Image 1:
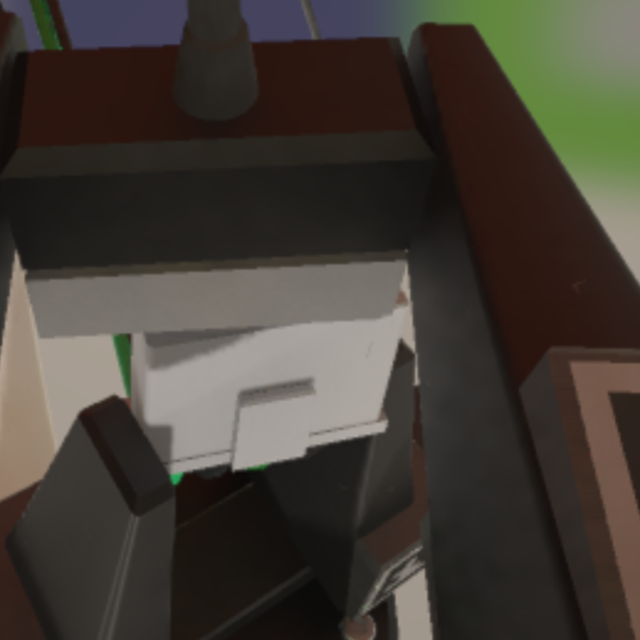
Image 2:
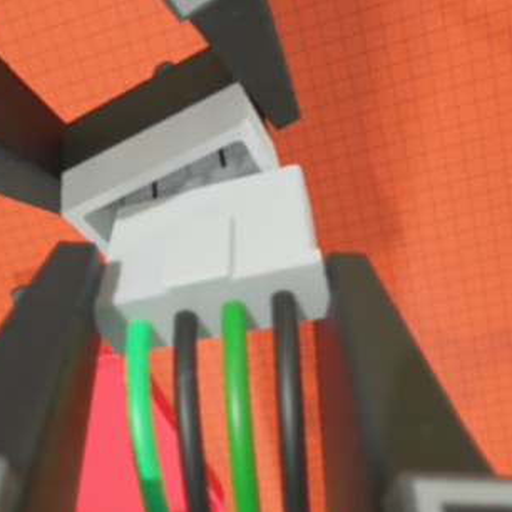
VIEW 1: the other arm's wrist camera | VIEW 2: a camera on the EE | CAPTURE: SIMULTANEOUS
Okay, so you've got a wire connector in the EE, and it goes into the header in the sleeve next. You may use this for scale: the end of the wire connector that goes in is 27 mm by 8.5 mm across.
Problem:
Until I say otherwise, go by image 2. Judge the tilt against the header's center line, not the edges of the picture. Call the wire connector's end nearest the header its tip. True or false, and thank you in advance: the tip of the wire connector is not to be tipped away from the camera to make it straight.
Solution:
True
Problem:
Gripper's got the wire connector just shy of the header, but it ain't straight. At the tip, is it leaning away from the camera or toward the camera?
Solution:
Away
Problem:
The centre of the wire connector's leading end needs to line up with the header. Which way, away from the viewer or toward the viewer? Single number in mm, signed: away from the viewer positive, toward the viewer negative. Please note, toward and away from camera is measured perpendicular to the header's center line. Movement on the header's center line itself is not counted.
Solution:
2.0
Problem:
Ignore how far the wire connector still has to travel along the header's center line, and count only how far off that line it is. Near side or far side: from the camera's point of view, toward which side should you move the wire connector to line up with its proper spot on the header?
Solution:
Far side
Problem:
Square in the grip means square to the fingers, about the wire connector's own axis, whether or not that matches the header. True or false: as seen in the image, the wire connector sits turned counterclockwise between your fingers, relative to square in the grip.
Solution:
True
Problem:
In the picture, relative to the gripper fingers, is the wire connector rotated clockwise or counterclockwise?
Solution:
It's rotated counterclockwise.
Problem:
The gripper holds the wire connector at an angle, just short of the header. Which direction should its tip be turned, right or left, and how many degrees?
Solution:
Left, 8 degrees
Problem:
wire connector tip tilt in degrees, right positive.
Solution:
8
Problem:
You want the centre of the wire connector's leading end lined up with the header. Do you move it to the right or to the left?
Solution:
left
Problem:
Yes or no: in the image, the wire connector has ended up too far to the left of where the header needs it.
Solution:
No
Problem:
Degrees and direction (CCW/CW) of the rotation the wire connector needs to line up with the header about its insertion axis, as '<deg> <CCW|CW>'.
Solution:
10 CCW
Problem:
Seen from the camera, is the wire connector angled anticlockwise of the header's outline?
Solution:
No
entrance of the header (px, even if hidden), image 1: (212, 266)
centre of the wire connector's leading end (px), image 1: (271, 292)
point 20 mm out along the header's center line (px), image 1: (211, 367)
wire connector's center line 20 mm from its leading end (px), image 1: (254, 416)
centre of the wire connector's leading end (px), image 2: (213, 209)
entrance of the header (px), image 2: (173, 198)
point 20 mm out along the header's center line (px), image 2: (185, 301)
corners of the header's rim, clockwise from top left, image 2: (80, 216), (241, 137), (266, 179), (114, 249)
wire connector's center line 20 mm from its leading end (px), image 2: (209, 308)
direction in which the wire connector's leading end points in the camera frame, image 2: [0.02, -0.69, 0.72]
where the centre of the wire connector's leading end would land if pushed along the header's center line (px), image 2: (208, 183)
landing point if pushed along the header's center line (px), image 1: (275, 259)
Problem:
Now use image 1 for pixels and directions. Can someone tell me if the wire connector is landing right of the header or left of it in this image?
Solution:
It's landing right of it.
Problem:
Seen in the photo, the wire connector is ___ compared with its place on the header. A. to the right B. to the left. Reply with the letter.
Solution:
A
